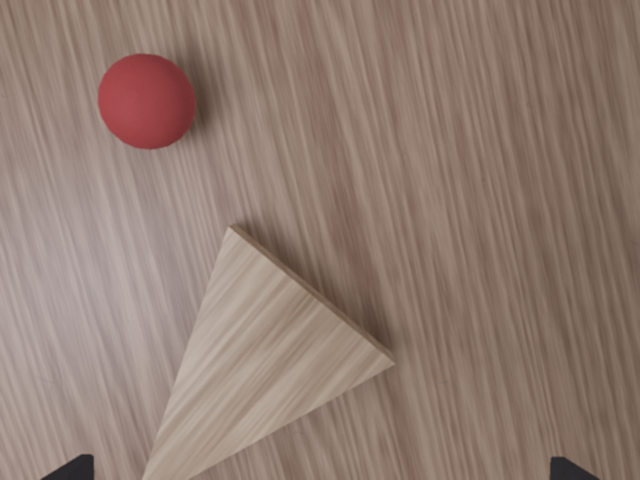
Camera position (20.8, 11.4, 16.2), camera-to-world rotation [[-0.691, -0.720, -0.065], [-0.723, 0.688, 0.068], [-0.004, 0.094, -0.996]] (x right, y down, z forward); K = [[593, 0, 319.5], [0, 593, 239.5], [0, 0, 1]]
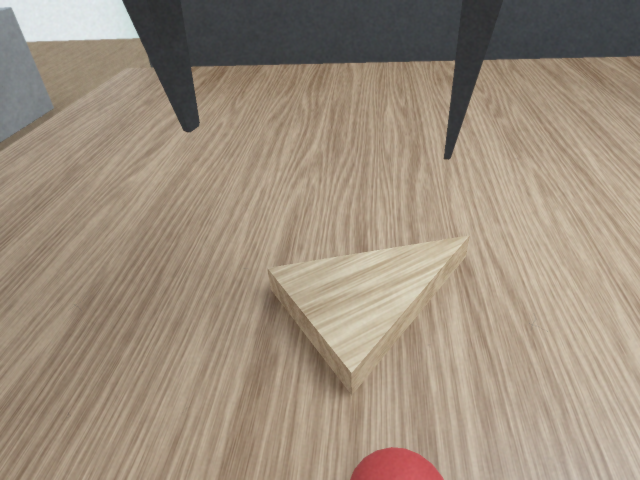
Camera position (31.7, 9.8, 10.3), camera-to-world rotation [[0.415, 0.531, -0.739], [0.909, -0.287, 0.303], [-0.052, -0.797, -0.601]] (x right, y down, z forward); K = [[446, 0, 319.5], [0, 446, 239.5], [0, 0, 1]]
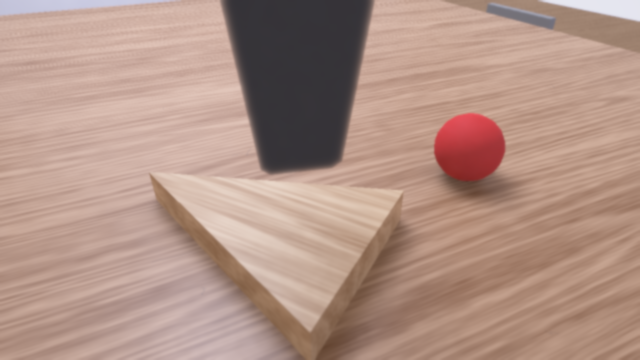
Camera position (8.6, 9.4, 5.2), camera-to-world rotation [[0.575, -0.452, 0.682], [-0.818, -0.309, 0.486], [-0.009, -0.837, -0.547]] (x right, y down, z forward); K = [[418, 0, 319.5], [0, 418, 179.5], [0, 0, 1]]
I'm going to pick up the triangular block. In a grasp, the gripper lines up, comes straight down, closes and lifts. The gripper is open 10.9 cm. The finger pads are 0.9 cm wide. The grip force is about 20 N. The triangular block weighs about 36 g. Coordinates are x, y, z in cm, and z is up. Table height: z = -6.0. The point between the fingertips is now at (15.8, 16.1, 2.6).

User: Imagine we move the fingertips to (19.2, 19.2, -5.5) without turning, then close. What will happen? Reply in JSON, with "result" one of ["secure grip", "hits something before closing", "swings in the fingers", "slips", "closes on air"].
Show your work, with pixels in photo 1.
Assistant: Open fingertips: (55, 358) and (346, 360)
Their height above the table: 0.5 cm
Way in: a finger hits the triangular block at (352, 357).
Answer: {"result": "hits something before closing"}
